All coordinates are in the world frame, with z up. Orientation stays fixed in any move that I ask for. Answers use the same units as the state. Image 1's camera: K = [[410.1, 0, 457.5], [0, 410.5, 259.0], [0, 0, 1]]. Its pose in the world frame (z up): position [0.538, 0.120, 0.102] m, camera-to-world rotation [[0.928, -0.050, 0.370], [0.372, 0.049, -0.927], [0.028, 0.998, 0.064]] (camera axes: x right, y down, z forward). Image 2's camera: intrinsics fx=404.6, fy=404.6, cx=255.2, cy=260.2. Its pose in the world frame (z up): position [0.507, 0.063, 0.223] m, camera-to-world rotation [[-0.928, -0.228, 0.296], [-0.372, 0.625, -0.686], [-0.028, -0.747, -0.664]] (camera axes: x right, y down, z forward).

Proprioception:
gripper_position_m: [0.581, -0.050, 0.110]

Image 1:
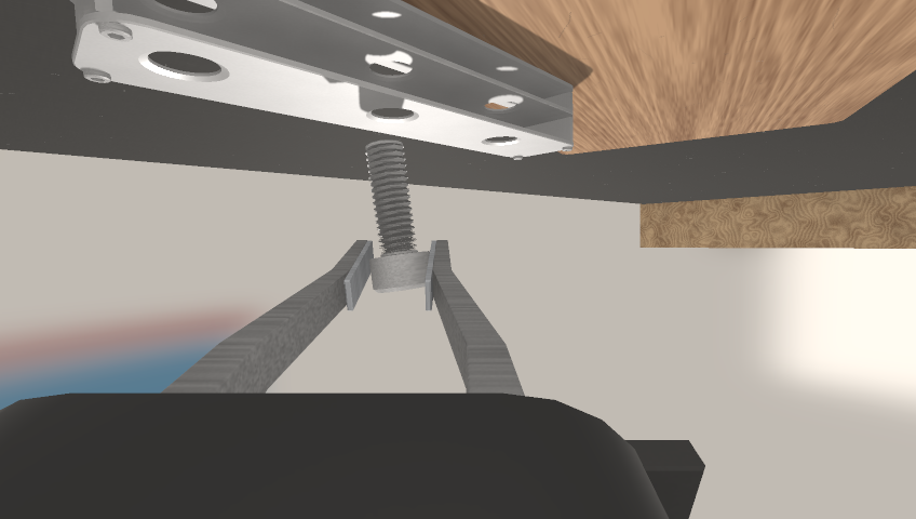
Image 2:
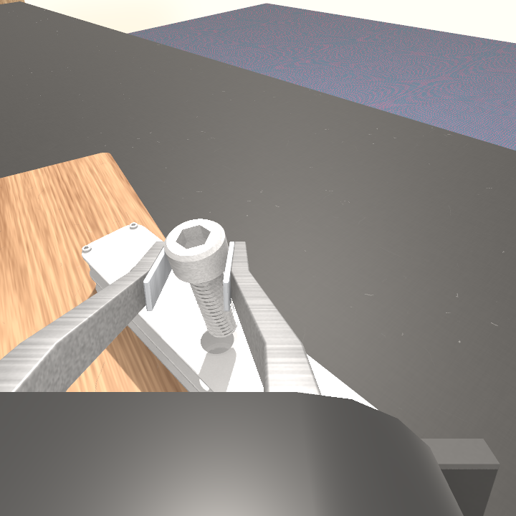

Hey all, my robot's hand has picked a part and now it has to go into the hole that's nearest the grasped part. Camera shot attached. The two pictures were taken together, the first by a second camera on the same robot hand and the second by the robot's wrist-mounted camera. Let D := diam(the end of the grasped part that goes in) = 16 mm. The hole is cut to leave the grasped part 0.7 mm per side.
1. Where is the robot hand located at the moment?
[0.581, -0.050, 0.110]

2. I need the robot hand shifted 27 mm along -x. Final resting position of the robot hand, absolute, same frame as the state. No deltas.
[0.554, -0.050, 0.110]
